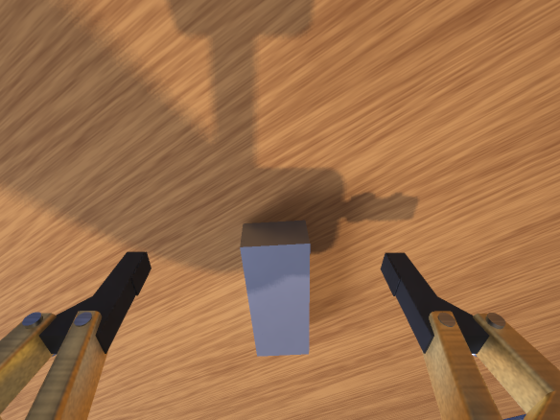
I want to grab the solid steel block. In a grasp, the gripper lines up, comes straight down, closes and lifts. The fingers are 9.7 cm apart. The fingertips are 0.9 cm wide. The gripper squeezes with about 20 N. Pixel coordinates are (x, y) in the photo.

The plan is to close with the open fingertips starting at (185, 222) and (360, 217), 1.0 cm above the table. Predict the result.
The fingers miss it, and close on air.
